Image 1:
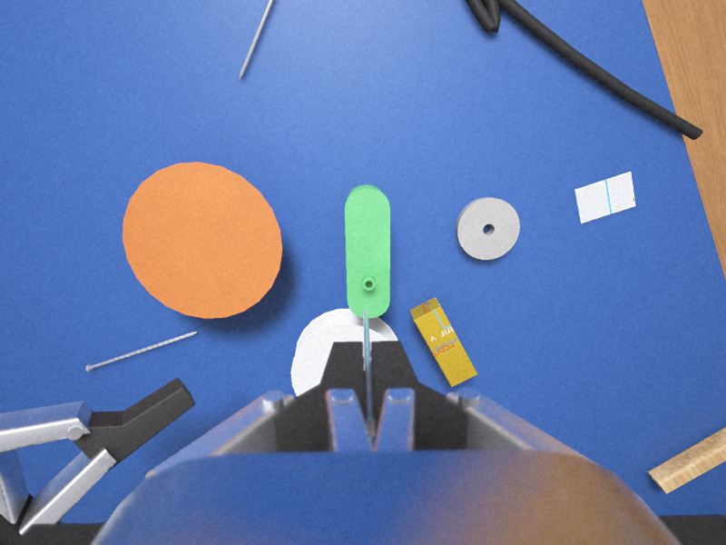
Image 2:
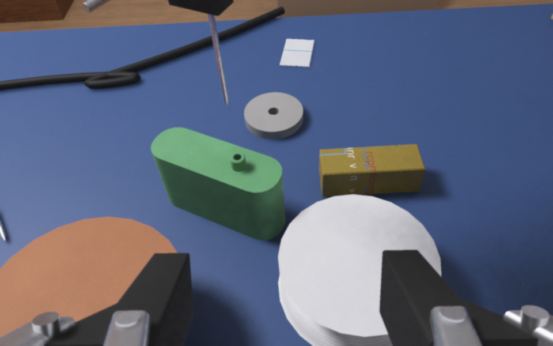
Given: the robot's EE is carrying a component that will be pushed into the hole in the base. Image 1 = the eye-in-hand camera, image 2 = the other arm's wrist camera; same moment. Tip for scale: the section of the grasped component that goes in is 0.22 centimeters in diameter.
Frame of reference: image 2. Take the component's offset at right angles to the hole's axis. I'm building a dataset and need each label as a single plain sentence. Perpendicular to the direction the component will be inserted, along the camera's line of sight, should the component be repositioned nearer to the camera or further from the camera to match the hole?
It should be repositioned further from the camera.
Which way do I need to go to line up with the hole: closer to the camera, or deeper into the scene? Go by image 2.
Deeper into the scene.
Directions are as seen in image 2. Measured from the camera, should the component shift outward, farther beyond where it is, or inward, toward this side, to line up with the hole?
Outward
